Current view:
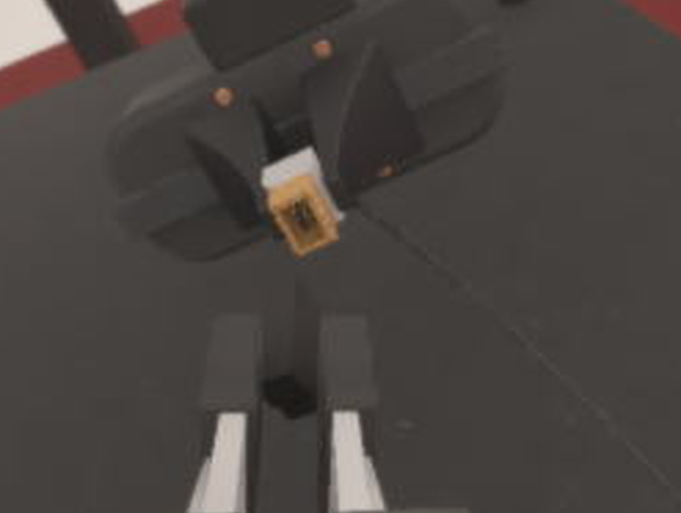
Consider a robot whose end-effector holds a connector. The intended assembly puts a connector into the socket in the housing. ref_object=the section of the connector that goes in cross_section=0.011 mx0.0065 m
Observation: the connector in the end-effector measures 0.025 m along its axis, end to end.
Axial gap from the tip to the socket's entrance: 31 mm
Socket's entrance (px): [303, 223]

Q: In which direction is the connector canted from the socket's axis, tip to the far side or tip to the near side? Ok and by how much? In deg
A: 16.4° to the near side

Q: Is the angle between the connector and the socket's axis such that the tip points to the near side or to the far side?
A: Near side
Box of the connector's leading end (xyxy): [266, 272, 321, 316]
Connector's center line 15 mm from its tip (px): [292, 354]

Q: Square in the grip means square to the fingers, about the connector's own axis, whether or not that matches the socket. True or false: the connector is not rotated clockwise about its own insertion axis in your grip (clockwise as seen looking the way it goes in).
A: True
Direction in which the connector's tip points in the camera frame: [-0.05, -0.63, 0.78]

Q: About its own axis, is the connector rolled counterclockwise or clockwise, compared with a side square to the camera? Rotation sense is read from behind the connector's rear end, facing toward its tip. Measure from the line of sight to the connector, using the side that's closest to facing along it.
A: Counterclockwise
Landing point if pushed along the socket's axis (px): [295, 227]
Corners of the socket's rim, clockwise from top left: [278, 210], [305, 197], [327, 237], [301, 249]
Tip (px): [294, 295]

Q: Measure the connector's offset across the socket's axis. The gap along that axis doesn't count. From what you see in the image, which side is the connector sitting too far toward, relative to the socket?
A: The left
